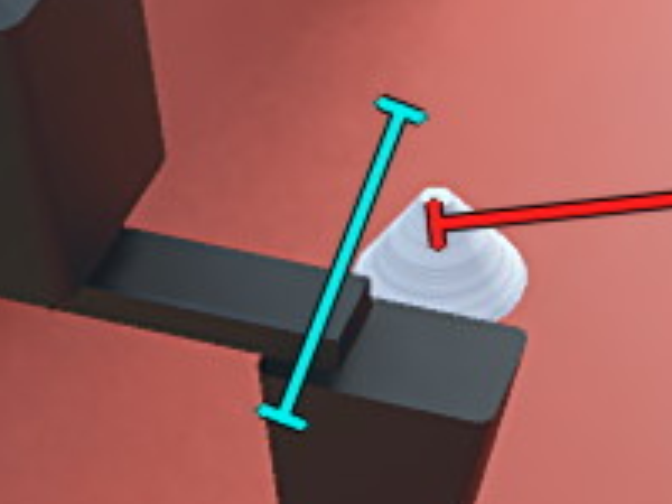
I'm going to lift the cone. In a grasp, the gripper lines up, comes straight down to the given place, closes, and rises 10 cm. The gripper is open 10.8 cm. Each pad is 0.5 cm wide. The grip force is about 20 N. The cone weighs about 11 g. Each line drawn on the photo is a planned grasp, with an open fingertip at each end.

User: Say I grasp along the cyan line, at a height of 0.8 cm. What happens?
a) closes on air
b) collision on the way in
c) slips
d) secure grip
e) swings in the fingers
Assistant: a
